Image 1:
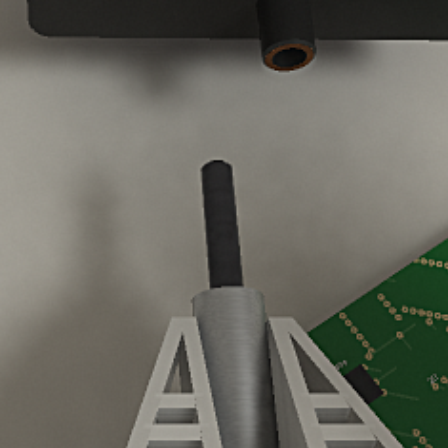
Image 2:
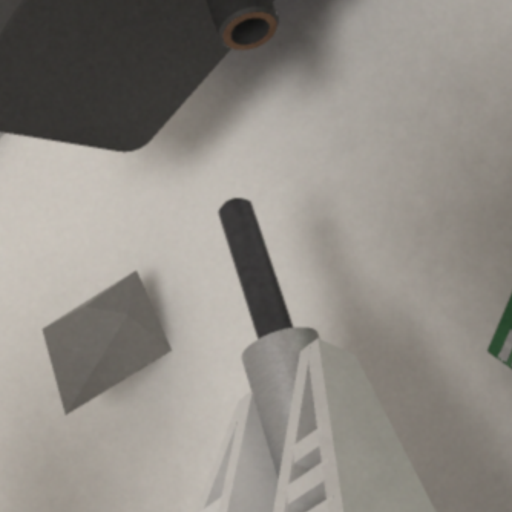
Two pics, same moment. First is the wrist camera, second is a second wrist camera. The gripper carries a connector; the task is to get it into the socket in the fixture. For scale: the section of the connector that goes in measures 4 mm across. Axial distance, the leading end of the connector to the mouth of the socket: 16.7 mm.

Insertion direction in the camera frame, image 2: [-0.30, -0.83, 0.48]
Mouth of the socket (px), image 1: [289, 57]
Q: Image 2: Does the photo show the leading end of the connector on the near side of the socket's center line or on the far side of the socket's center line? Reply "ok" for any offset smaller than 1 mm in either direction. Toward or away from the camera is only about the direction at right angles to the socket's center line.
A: Far side
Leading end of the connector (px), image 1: [216, 165]
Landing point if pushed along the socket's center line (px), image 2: [197, 90]
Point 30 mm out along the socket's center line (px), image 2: [331, 254]
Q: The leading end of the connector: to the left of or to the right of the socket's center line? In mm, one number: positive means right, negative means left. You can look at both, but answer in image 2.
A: -8.1
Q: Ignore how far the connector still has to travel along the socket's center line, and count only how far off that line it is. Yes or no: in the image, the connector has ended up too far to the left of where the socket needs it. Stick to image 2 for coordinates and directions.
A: Yes
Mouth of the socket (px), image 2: [250, 31]
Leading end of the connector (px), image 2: [233, 204]
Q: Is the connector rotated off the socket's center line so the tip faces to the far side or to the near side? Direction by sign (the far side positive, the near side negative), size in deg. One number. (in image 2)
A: 0
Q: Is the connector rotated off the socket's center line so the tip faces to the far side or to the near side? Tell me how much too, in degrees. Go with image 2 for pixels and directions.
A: 0°
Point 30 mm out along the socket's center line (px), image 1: [314, 263]
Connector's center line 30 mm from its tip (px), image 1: [236, 399]
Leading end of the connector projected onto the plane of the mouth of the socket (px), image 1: [208, 56]
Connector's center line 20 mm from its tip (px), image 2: [285, 363]
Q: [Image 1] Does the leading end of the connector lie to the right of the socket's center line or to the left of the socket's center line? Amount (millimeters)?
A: Left, 10.7 mm
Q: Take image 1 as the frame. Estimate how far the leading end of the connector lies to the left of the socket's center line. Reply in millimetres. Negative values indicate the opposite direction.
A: 10.7
